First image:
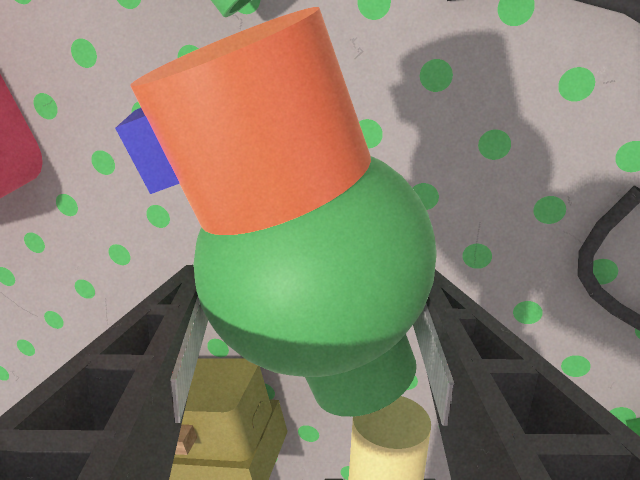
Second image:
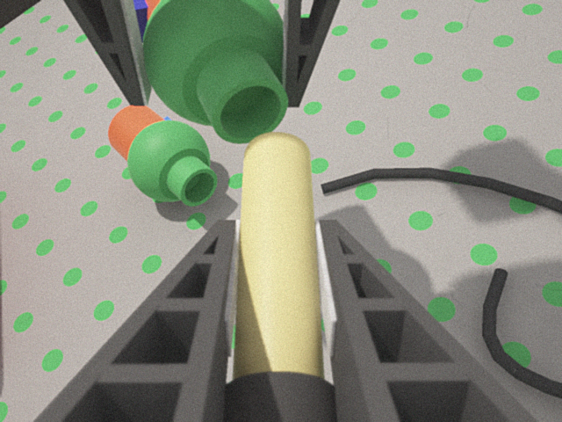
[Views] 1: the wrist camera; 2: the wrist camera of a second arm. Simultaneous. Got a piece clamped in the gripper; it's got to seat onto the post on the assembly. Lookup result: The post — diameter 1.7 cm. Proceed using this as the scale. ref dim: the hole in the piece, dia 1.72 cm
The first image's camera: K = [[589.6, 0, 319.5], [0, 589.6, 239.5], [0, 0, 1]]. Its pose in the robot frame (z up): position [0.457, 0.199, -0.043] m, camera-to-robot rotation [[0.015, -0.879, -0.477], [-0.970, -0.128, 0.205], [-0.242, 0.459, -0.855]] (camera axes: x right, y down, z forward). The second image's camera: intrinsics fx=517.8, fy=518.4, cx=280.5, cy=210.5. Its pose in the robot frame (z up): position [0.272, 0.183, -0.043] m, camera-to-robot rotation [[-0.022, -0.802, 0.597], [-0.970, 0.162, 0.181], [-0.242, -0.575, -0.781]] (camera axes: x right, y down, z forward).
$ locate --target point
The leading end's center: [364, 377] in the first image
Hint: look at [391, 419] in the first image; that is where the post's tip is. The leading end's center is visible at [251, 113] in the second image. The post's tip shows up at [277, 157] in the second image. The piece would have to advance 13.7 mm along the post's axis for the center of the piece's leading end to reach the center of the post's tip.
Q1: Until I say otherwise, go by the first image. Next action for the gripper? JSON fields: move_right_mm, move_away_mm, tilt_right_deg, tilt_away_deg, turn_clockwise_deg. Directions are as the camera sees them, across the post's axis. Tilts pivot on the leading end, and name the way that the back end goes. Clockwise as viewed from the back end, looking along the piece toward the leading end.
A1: {"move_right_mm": 6.4, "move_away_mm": 4.0, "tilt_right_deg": 22, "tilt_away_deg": 4, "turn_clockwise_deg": 0}
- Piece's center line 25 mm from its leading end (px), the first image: [322, 276]
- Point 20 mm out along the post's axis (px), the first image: [399, 343]
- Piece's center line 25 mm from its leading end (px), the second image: [221, 61]
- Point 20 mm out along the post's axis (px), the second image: [277, 106]
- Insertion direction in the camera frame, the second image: [0.01, 0.77, -0.64]
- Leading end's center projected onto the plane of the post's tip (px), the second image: [249, 148]
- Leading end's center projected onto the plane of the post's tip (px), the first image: [360, 429]

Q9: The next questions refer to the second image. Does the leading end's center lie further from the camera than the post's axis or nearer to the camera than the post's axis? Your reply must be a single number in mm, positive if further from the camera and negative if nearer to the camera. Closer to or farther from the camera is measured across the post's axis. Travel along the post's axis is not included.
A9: -2.7
